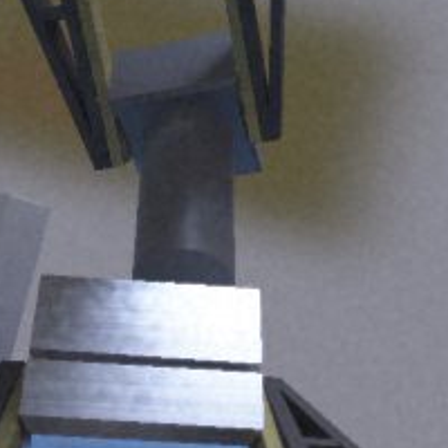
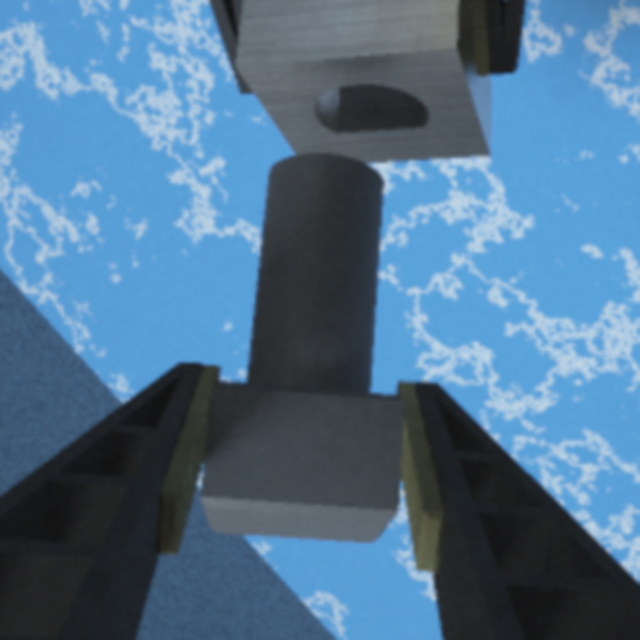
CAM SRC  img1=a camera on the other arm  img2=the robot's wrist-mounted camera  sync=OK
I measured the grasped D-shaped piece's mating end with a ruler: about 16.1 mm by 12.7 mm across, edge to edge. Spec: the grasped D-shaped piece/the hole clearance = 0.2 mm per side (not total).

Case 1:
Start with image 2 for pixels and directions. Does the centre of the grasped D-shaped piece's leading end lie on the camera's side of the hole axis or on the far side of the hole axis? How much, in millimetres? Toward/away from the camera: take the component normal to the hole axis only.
0.4 mm to the camera's side
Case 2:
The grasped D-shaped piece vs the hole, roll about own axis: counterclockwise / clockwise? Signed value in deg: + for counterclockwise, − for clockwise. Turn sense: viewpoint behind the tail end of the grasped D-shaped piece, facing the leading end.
-20
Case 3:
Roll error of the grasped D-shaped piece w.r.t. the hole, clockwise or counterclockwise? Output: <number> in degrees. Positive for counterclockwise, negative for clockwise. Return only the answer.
-20
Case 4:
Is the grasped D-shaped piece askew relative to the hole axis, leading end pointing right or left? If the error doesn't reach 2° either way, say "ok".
ok
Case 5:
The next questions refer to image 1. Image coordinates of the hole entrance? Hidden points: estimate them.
(145, 346)
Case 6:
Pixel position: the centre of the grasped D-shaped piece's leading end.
(183, 283)
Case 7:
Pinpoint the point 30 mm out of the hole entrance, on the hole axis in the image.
(154, 203)
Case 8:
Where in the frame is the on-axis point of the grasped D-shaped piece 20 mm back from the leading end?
(186, 191)
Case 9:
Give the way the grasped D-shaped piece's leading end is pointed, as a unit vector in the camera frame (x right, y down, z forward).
[0.01, 0.78, -0.62]
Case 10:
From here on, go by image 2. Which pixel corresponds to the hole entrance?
(371, 114)
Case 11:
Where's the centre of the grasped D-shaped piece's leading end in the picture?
(326, 180)
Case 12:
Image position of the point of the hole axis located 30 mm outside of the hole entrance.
(358, 313)
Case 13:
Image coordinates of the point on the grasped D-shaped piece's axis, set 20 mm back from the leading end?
(314, 316)
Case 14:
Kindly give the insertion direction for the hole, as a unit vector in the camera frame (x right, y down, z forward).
[0.05, -0.94, 0.34]
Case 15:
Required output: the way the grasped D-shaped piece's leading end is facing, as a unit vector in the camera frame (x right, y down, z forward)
[0.05, -0.93, 0.36]
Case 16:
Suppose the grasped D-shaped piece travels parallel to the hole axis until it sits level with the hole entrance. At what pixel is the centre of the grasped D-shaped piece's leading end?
(332, 109)
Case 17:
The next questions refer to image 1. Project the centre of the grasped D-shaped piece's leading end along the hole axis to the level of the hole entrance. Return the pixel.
(181, 340)
